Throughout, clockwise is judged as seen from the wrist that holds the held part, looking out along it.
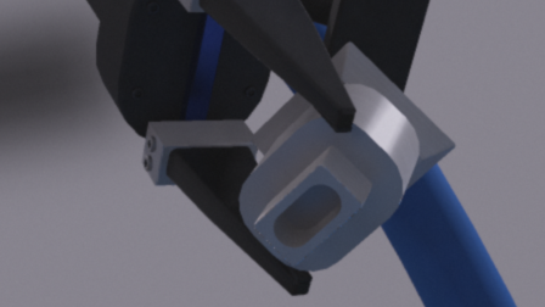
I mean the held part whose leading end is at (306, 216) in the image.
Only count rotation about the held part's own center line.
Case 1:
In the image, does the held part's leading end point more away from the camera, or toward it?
Toward
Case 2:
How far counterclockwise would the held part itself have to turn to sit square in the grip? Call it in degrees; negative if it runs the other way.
-29
